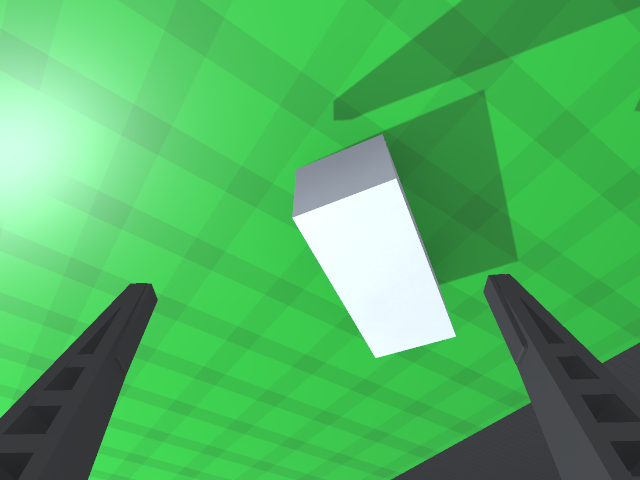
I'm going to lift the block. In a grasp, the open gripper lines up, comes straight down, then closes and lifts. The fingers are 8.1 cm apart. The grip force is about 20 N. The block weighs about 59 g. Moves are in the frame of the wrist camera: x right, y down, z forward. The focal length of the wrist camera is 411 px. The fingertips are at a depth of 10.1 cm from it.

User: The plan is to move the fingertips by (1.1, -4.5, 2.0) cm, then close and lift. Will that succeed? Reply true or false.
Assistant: false
